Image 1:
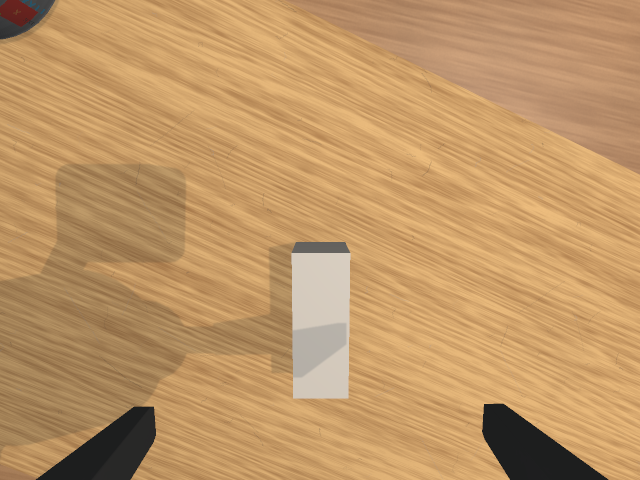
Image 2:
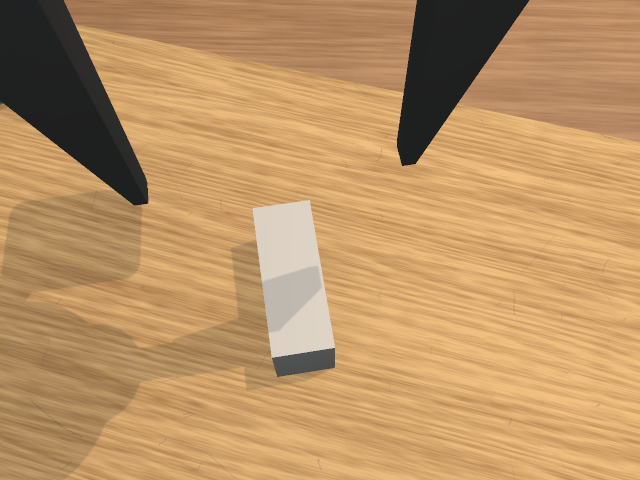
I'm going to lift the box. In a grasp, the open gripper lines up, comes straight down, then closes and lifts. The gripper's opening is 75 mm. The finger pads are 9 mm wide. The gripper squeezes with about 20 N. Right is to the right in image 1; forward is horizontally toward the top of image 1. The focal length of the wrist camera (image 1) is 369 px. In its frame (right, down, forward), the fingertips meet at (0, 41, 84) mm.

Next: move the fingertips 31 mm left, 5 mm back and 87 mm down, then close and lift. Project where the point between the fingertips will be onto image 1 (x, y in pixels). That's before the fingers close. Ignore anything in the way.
(252, 312)

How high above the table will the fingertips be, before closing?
7 mm

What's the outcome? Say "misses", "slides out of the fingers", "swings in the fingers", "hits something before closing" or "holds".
hits something before closing

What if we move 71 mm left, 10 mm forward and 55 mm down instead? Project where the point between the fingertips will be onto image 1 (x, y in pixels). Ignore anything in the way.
(128, 303)

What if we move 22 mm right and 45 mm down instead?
(381, 339)

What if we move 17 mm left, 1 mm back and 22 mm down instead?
(260, 375)

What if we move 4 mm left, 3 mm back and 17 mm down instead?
(304, 392)
